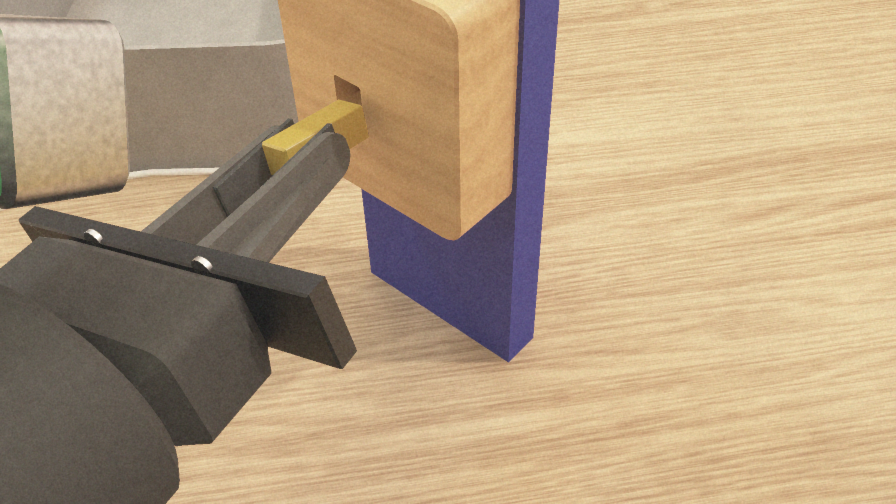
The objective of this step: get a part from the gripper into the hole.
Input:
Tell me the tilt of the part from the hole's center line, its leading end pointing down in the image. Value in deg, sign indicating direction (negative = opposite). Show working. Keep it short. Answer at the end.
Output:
Leading end at [354, 117]
20 mm back along its center line: [295, 152]
If it were straight, that would be at [296, 157]
The difference has a component of 4.5 px up in the image
At about 4.16 px/mm, that's 4.5 / 4.16 = 1.1 mm
Its back end leans asin(1.1 / 20) = 3° that way, so its leading end points down in the image
Answer: +3
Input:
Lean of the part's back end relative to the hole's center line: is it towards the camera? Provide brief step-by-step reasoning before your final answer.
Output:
Leading end at [354, 117]
20 mm back along its center line: [295, 152]
If it were straight, that would be at [296, 157]
The difference has a component of 1.7 px towards the camera
At about 1.88 px/mm, that's 1.7 / 1.88 = 0.9 mm
Its back end leans asin(0.9 / 20) = 3° that way, so its leading end points away from the camera
Answer: Yes
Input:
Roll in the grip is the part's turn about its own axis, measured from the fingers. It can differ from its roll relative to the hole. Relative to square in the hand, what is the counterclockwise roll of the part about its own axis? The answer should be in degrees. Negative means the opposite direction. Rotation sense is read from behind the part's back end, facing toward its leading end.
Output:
-1
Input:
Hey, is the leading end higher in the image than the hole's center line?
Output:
No
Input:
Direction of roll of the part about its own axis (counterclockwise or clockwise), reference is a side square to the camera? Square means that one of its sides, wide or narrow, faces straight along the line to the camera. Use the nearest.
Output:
Clockwise
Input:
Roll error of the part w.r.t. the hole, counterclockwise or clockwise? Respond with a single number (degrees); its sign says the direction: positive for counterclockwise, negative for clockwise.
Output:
+14
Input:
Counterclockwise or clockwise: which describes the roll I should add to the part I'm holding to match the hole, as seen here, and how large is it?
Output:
Clockwise, 14°.
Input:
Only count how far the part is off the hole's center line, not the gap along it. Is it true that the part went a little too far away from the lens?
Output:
No
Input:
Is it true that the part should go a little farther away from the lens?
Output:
Yes
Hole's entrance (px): [348, 96]
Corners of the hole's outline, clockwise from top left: [333, 73], [360, 88], [363, 118], [337, 104]
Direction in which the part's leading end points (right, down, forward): [0.66, -0.50, 0.56]
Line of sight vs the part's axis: 56°
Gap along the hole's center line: 3.1 mm
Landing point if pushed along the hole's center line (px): [363, 112]
